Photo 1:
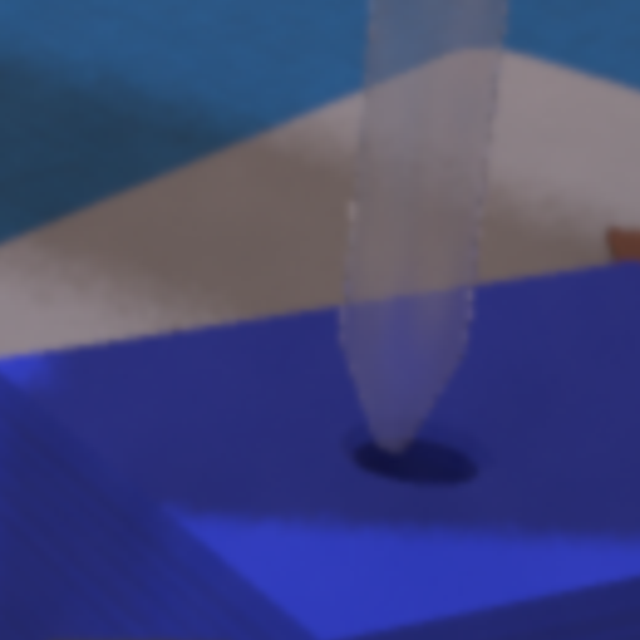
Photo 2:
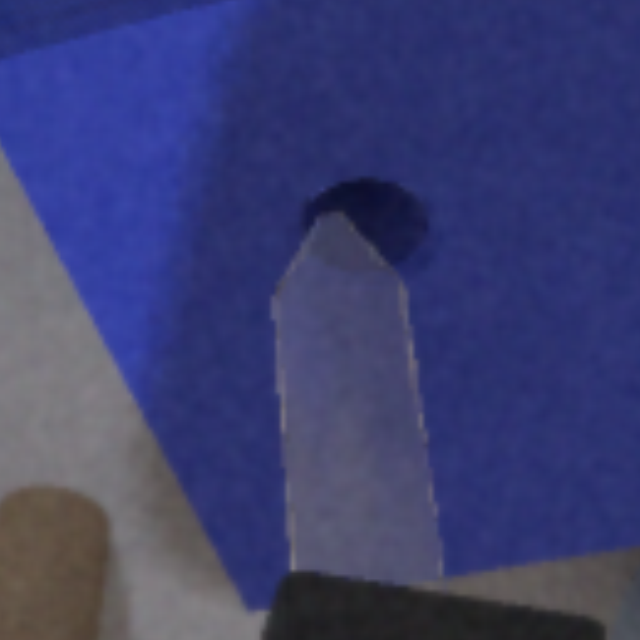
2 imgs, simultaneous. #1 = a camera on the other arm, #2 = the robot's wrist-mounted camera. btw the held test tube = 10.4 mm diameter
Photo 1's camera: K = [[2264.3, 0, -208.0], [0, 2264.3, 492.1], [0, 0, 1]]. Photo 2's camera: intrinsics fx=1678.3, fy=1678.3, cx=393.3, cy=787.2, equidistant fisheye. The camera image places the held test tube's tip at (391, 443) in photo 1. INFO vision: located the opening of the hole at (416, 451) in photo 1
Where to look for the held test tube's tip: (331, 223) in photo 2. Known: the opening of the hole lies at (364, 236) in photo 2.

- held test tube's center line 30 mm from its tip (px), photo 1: (428, 106)
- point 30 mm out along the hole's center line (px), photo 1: (465, 124)
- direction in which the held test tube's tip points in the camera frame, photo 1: [0.01, 0.91, 0.42]
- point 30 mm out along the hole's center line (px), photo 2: (383, 514)
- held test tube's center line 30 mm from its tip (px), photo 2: (360, 503)
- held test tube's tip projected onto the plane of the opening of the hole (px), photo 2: (330, 205)
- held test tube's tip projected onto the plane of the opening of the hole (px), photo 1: (388, 467)
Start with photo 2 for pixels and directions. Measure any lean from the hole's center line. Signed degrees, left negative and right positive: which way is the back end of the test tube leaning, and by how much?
+2°
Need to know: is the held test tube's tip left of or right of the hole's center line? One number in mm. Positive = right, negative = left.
-2.6
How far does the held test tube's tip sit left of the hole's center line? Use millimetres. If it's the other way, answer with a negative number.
2.6
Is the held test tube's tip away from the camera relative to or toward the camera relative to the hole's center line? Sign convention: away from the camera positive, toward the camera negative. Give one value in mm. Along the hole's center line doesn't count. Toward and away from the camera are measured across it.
-3.8
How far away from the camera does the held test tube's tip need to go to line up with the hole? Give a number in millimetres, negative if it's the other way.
3.8
